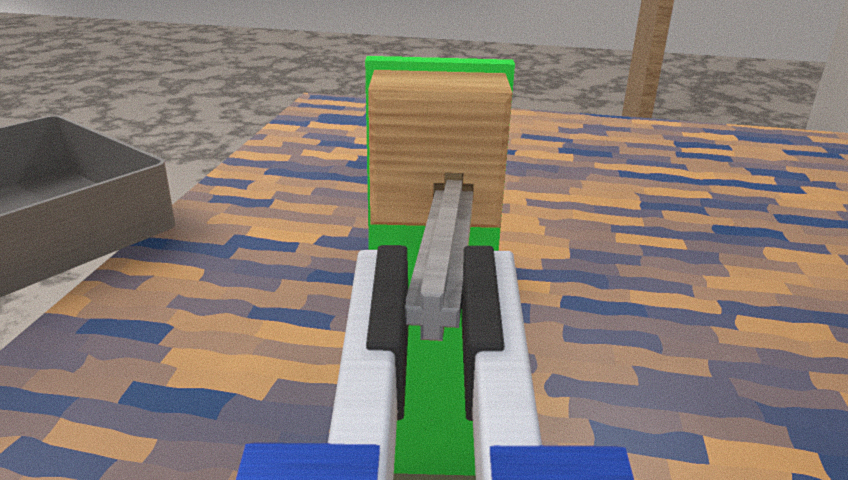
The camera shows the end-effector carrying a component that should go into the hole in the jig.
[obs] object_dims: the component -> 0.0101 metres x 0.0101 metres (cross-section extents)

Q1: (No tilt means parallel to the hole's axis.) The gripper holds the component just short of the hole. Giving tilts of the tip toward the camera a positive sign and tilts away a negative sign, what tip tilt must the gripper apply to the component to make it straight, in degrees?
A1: +5.3°
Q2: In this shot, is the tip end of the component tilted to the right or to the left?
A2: It's tilted to the right.
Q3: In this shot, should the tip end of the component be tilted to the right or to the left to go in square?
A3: It should be tilted to the left.
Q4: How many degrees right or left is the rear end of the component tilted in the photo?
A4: 4.9° left.
